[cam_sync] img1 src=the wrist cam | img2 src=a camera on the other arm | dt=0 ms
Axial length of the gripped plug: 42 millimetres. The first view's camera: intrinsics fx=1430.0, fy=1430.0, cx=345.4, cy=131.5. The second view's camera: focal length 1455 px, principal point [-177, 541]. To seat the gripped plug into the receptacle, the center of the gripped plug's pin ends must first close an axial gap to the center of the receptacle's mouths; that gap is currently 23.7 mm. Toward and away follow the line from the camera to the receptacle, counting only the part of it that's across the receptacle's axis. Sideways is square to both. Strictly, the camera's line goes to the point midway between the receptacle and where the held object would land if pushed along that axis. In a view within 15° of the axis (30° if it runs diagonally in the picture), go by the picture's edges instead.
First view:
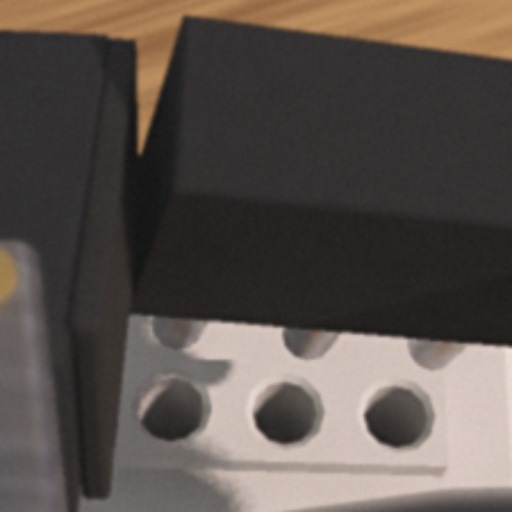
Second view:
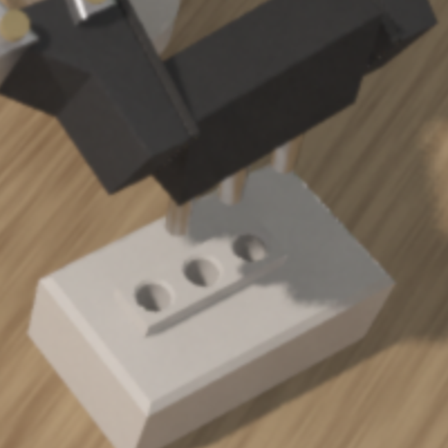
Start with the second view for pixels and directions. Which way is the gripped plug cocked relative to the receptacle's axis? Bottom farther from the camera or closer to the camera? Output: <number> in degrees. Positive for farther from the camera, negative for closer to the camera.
6.0
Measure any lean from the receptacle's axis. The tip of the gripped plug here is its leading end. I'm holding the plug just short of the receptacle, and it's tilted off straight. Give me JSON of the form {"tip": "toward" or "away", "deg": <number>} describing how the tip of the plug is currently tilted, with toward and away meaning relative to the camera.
{"tip": "away", "deg": 6.0}
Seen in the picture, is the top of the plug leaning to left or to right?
left
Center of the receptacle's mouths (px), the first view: [285, 411]
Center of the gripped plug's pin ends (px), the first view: [307, 335]
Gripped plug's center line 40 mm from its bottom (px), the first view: [444, 143]
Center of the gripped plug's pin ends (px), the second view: [231, 194]
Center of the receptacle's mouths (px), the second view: [203, 270]
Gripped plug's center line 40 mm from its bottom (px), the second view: [262, 48]
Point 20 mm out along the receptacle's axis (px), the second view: [226, 207]
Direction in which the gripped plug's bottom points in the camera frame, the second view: [0.13, 0.37, 0.92]
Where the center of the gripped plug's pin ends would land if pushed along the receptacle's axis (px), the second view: [202, 270]
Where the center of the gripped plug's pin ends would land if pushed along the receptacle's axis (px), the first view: [285, 412]
